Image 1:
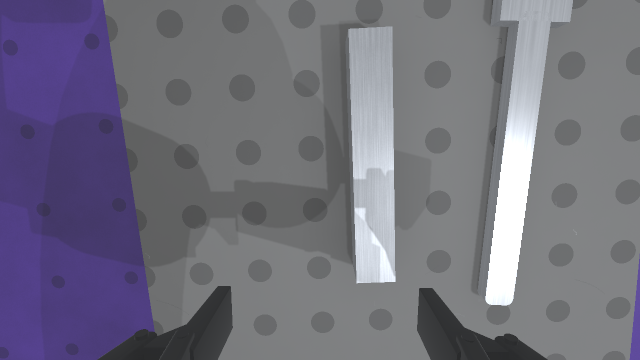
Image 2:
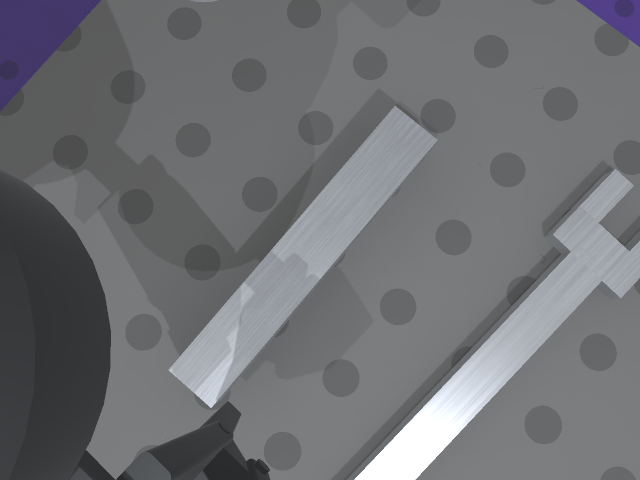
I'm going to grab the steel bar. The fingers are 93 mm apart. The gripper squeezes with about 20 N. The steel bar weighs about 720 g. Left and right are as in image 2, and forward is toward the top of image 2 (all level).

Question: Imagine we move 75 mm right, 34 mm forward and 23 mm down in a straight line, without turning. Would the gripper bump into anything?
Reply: No.
